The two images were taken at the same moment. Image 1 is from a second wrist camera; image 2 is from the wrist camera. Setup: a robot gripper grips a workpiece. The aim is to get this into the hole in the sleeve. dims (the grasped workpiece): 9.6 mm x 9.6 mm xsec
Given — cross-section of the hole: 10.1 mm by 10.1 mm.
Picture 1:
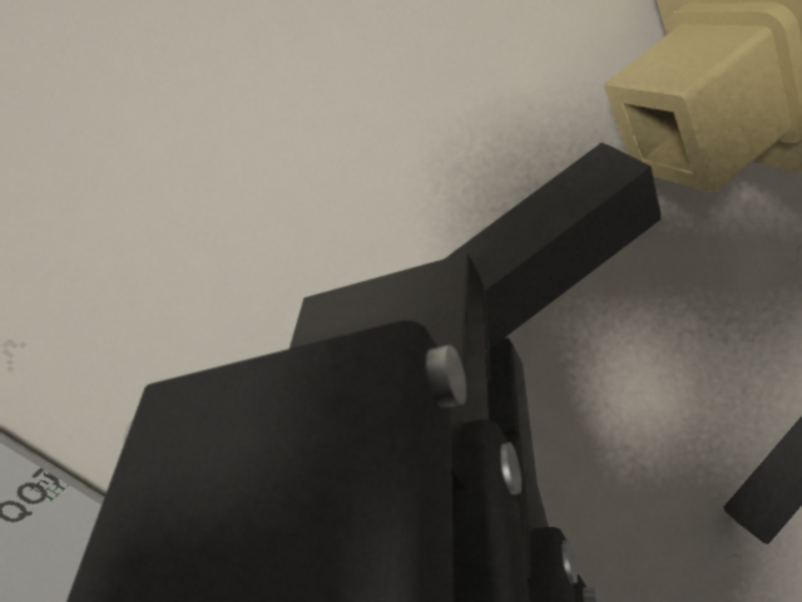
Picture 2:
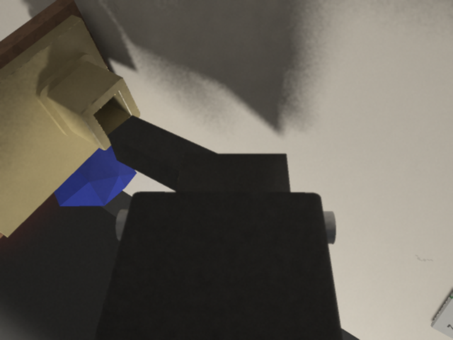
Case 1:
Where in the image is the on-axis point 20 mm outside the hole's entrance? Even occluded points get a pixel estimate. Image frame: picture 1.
(552, 220)
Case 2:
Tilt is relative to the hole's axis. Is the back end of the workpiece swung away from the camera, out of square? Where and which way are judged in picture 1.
Yes
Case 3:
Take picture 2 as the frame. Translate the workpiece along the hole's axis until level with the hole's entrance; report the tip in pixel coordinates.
(102, 125)
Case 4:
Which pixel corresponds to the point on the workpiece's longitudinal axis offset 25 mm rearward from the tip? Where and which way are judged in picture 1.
(491, 284)
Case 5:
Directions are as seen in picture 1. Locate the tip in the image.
(634, 178)
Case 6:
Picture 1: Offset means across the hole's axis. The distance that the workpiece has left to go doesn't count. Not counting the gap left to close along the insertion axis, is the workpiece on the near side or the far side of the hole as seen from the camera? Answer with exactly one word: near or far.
near
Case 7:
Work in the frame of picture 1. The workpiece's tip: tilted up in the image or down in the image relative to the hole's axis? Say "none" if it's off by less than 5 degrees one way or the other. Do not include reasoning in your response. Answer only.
none
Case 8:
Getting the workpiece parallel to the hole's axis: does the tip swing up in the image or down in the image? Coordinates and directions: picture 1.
up
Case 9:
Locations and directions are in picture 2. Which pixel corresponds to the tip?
(122, 137)
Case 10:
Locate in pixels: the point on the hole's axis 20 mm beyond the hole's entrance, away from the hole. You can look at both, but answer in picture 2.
(163, 141)
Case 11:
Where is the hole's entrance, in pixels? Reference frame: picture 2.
(113, 115)
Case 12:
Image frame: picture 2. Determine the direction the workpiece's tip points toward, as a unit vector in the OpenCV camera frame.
[-0.83, -0.38, 0.41]
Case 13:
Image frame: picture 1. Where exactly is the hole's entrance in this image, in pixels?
(656, 137)
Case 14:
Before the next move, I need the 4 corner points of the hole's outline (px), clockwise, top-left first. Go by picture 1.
(622, 103), (673, 112), (691, 172), (642, 159)
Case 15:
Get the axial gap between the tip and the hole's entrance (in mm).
8.5 mm
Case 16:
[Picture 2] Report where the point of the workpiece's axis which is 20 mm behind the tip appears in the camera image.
(178, 164)
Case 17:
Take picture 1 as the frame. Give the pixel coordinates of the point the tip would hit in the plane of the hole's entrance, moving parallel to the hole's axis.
(679, 142)
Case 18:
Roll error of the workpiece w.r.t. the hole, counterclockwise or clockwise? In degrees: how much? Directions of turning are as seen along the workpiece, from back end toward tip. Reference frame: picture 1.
clockwise, 9.9 degrees
